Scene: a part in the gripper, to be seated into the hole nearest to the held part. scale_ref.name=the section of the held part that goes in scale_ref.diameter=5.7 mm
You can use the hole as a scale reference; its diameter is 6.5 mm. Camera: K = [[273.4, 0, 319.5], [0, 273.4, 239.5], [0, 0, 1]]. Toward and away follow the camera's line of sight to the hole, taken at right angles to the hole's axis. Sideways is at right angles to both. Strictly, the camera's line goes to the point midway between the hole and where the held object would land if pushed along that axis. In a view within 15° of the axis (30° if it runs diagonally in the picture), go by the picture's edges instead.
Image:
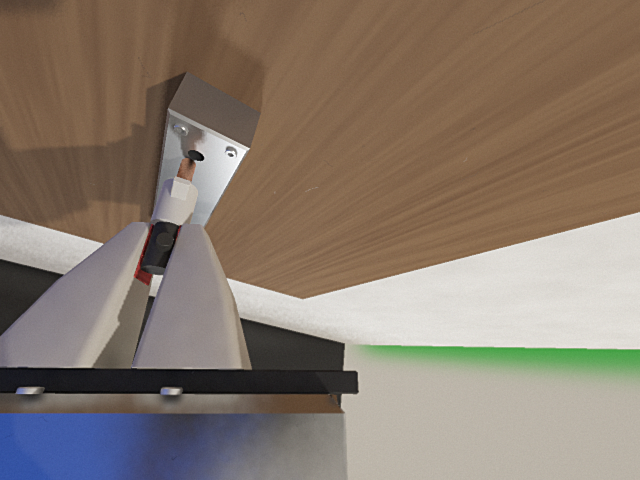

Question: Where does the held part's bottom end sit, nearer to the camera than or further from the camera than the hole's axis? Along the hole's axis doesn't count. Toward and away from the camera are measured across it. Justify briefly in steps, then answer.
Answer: Tip at [189, 162], hole at [196, 155]
Gap along the axis ≈ 1.8 mm
Pushed straight in, it lands at [190, 159]
Its miss has a component of 5.9 px further from the camera
Scale that way ≈ 1.39 px/mm
Offset = 5.9 / 1.39 = 4.2 mm
Answer: further
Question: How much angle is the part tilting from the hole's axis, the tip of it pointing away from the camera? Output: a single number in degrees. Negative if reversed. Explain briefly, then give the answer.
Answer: Tip at [189, 162]
30 mm back along its center line: [170, 224]
If it were straight, that would be at [162, 225]
The difference has a component of 2.5 px nearer to the camera
At about 1.03 px/mm, that's 2.5 / 1.03 = 2.4 mm
Its rear end leans asin(2.4 / 30) = 5° that way, so its tip points further from the camera
Answer: 5
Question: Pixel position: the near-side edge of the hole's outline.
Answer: [198, 151]
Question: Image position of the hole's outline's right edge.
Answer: [204, 159]
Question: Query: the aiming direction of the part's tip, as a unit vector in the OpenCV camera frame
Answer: [0.00, -0.88, 0.47]
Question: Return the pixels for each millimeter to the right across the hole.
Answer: 2.8
